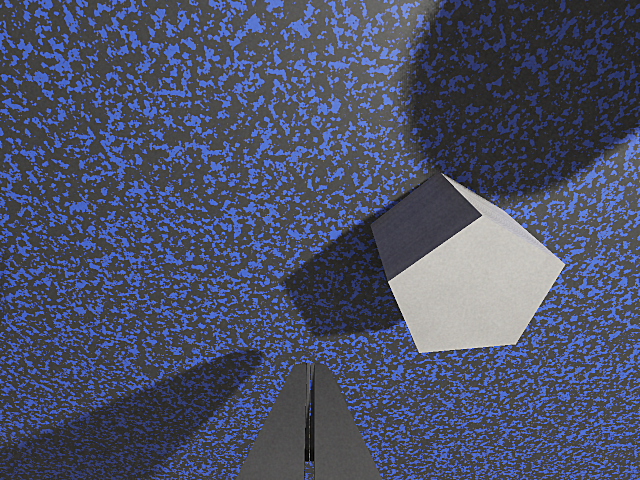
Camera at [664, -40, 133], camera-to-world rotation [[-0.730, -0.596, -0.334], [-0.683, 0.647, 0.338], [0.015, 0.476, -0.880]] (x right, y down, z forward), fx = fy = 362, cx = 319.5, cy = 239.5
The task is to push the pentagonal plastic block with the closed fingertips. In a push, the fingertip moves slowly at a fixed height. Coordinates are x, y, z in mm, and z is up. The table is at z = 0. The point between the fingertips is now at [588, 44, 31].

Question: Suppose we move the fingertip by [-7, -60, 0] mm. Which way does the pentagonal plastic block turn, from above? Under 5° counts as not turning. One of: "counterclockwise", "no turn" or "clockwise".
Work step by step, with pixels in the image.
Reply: The push goes from [310, 368] to [441, 287].
In the image, it goes mostly right.
The center of mass is at [452, 262]. Projected to the push's height, it's at [462, 278].
The push's line passes through the center of mass.
Pushing right, through the center of mass, slides it with almost no turn.
Answer: no turn

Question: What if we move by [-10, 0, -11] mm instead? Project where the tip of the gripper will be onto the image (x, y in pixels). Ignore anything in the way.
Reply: [327, 359]

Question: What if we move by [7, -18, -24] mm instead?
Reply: [327, 294]

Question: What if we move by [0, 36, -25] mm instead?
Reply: [261, 367]
